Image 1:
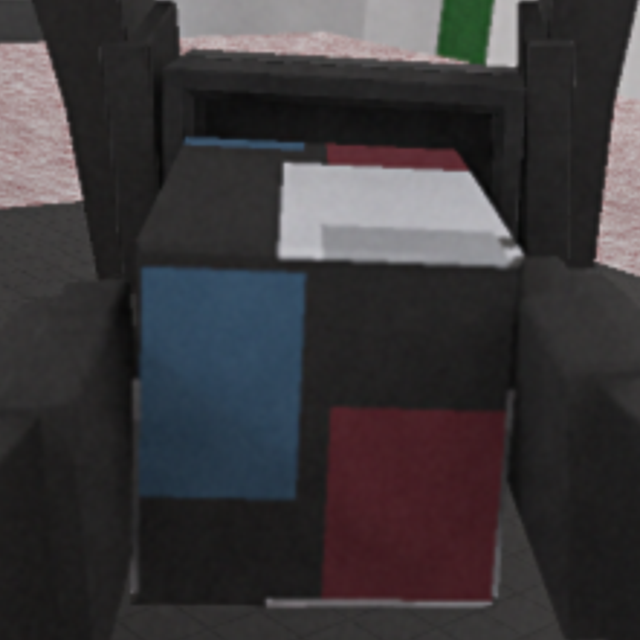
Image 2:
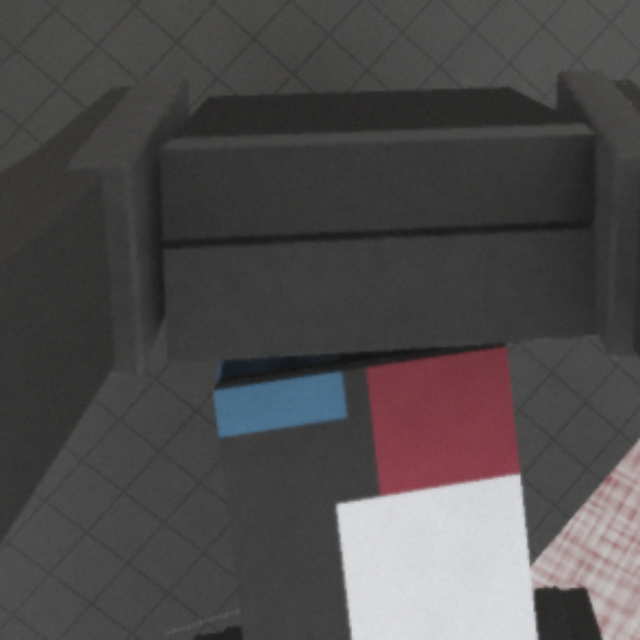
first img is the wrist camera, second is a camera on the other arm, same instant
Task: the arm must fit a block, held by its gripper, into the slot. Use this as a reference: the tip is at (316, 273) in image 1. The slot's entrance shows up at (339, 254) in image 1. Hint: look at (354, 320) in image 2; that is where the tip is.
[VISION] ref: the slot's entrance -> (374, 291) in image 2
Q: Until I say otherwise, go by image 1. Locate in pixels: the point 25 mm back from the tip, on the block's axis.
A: (319, 327)

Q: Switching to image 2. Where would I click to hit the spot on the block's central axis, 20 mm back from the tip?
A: (370, 468)

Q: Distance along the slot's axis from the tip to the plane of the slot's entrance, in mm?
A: 4 mm

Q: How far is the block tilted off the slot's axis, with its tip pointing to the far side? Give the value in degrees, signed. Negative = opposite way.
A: 1

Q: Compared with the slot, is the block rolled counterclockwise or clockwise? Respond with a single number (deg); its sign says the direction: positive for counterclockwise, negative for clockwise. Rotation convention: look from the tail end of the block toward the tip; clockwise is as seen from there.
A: -1

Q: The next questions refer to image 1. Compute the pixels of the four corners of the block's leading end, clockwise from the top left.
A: (191, 141), (449, 154), (433, 397), (185, 390)

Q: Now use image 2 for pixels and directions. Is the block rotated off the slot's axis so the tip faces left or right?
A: left

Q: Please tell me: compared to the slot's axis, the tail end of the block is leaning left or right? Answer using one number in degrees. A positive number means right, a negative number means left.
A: 5

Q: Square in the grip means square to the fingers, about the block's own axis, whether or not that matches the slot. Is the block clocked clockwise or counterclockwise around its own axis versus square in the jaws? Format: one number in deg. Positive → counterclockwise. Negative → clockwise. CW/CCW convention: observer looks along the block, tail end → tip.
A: -5

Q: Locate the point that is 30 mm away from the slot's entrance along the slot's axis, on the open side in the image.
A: (379, 515)

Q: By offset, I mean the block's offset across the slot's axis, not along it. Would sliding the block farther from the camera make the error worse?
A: Yes

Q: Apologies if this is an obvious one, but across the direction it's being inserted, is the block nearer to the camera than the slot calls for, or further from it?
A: further

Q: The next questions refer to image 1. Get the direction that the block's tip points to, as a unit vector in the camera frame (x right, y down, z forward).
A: [-0.11, -0.24, 0.97]

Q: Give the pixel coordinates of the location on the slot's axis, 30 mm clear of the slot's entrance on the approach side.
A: (324, 320)

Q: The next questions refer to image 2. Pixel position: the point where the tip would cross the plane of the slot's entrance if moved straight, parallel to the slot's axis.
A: (353, 289)

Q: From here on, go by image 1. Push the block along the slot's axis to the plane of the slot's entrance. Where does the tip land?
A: (318, 265)

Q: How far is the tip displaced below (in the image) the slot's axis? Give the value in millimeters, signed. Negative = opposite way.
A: 1

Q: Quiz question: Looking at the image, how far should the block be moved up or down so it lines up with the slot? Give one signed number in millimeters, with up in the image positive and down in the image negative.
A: +1 mm
